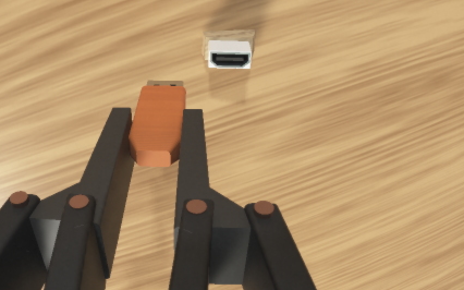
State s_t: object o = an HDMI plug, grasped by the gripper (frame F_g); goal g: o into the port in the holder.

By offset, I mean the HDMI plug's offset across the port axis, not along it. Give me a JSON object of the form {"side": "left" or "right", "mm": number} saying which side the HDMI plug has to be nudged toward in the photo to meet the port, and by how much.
{"side": "right", "mm": 25.3}
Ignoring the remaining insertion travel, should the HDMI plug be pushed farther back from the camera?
No.
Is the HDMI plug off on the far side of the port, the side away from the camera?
Yes
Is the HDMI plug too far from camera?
Yes
